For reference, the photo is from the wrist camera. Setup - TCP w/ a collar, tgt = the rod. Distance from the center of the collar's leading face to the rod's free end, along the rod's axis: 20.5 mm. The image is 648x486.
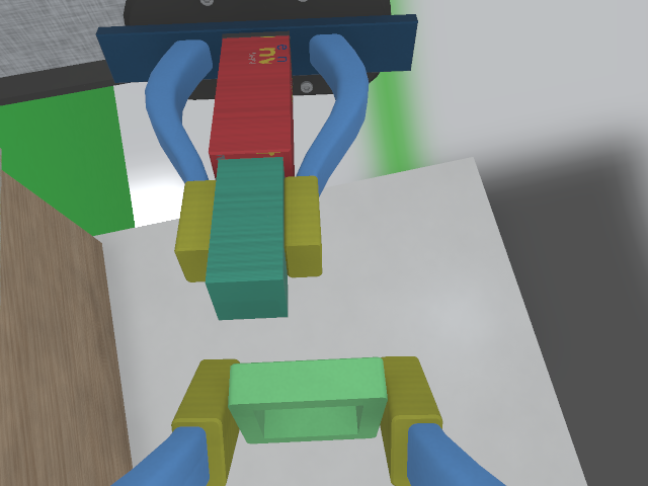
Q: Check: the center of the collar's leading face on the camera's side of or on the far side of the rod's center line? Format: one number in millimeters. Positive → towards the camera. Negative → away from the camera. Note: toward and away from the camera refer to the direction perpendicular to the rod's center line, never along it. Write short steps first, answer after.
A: Leading end at [308, 385], rod at [249, 301]
Gap along the axis ≈ 20.5 mm
Pushed straight on, it lands at [306, 307]
Its miss has a component of 7.0 px away from the camera
Scale that way ≈ 2.0 px/mm
Offset = 7.0 / 2.0 = 3.5 mm
So: -3.5
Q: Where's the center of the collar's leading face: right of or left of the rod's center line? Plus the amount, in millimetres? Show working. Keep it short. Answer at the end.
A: Leading end at [308, 385], rod at [249, 301]
Gap along the axis ≈ 20.5 mm
Pushed straight on, it lands at [306, 307]
Its miss has a component of 57.1 px right
Scale that way ≈ 3.99 px/mm
Offset = 57.1 / 3.99 = 14.3 mm
So: Right, 14.3 mm
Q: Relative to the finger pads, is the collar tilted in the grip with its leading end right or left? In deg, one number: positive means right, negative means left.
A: -2
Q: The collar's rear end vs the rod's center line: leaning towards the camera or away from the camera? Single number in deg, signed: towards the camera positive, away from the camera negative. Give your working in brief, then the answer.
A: Leading end at [308, 385]
10 mm back along its center line: [310, 430]
If it were straight, that would be at [310, 430]
The difference has a component of 0.5 px away from the camera
At about 1.42 px/mm, that's 0.5 / 1.42 = 0.4 mm
Its rear end leans asin(0.4 / 10) = 2° that way, so its leading end points towards the camera
So: -2
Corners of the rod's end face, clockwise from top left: [205, 283], [283, 279], [288, 317], [218, 320]
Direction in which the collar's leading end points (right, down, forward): [-0.04, -0.82, 0.57]
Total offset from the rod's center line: 14.7 mm
